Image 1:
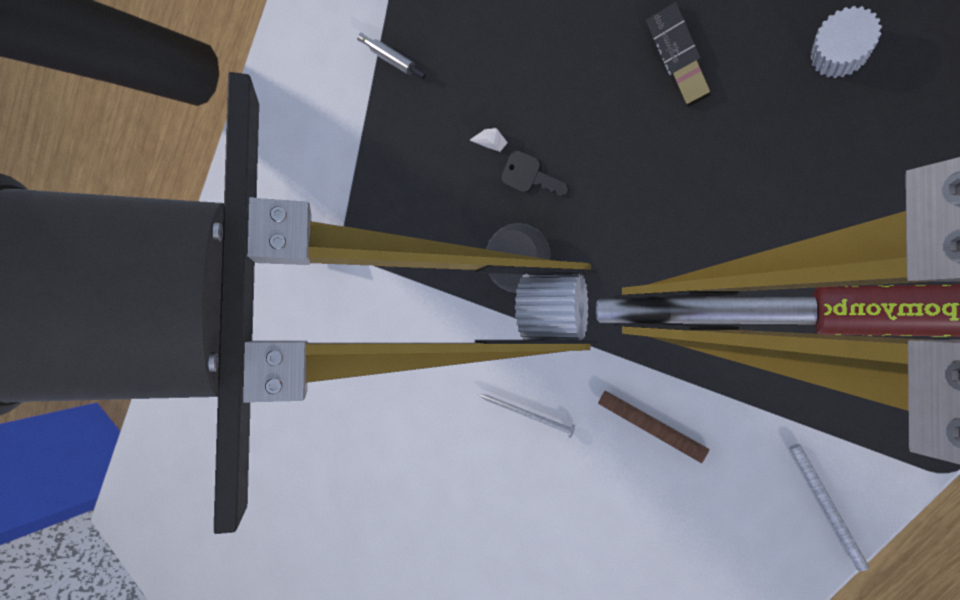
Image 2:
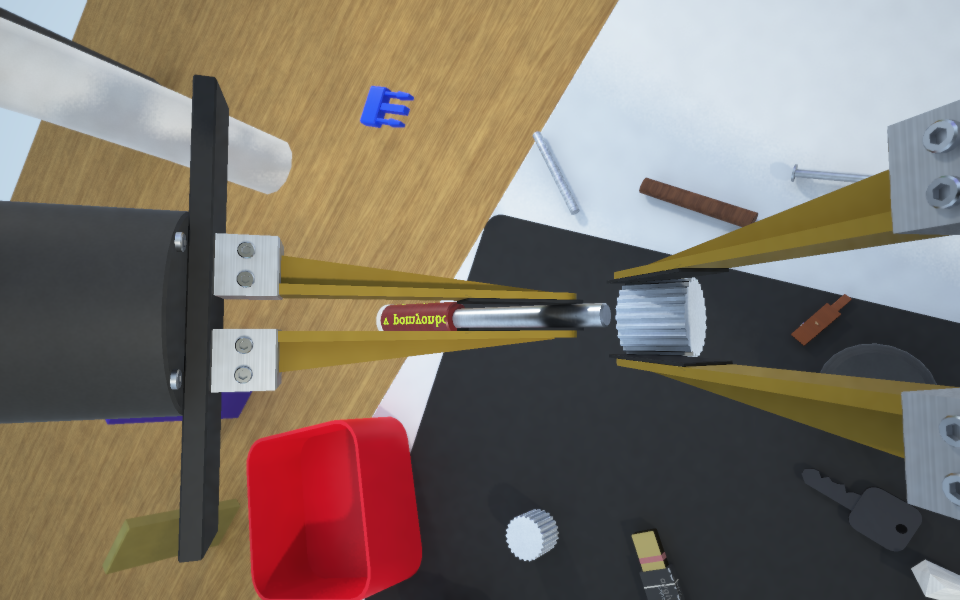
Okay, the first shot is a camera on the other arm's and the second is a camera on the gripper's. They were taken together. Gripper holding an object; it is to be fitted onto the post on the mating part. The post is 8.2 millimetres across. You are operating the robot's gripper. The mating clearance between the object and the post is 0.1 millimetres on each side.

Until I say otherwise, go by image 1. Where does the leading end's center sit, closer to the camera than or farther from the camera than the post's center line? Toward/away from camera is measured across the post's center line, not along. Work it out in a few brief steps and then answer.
Image 1: leading end at (581, 307), post at (597, 310)
Image 2: leading end at (630, 318), post at (606, 315)
Let g be the gap along the axis, d the offset away from image 1's camera, and s the offset downward in image 1
s ≈ -1.2 mm
In image 1 it looks 5.7 mm out along the axis: 0.99 g - 0.17 d = 5.7
In image 2 it looks 7.5 mm out along the axis: 0.92 g + 0.4 d + 0.02 s = 7.5
Solving: g = 6.4 mm, d = 4.0 mm
=> Farther
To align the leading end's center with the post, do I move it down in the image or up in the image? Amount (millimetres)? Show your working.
Leading end at (581, 307), post at (597, 310)
Gap along the axis ≈ 6.4 mm
Pushed straight on, it lands at (599, 307)
Its miss has a component of 3.3 px up in the image
Scale that way ≈ 2.87 px/mm
Offset = 3.3 / 2.87 = 1.1 mm
=> Down, 1.1 mm
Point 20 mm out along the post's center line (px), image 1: (541, 310)
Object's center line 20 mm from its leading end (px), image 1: (527, 307)
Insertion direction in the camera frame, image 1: [0.92, -0.01, -0.39]
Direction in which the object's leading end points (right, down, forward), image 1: [0.92, -0.01, -0.39]
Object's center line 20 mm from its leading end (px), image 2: (693, 317)
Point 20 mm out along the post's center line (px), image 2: (667, 313)
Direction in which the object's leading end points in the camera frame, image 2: [-0.79, 0.04, 0.61]
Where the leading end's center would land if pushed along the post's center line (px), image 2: (611, 318)
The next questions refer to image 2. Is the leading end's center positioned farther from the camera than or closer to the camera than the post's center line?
Farther
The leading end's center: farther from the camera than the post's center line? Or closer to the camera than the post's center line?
Farther
